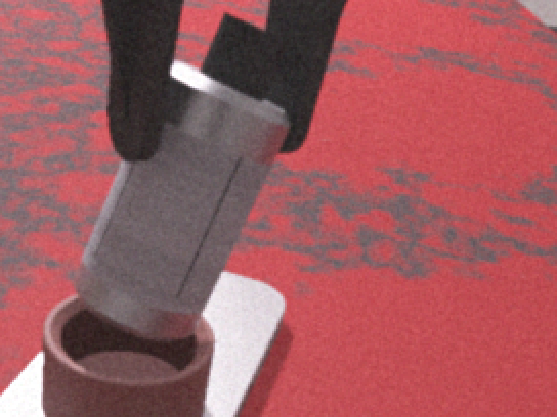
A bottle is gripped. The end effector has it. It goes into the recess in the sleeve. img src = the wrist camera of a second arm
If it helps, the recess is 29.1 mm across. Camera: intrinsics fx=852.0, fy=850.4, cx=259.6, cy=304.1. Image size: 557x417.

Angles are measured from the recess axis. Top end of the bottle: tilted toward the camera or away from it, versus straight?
Away

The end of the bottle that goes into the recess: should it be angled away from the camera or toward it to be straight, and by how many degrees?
Away from the camera, 13°

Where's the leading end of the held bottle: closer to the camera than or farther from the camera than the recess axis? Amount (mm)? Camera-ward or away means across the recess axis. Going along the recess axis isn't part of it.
0.5 mm farther

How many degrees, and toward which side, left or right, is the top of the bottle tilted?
17 degrees, right

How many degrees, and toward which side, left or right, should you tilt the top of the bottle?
17 degrees, left

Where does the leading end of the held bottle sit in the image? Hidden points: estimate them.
(131, 312)

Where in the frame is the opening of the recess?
(131, 331)

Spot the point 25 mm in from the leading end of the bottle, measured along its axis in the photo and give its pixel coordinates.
(178, 205)

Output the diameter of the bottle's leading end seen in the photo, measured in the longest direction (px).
111

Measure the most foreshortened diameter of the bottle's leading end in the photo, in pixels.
37

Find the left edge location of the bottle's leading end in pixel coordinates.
(78, 292)

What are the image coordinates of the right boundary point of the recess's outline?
(199, 338)

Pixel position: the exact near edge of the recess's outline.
(126, 373)

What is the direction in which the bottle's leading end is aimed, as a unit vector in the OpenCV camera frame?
[-0.42, 0.87, 0.26]

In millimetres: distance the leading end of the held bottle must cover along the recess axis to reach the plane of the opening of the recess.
4.3 mm

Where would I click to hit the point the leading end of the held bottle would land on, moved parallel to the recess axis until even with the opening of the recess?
(129, 329)

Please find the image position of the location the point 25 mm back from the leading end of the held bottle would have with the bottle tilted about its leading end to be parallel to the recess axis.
(142, 205)

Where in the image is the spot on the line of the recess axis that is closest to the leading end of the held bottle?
(132, 314)
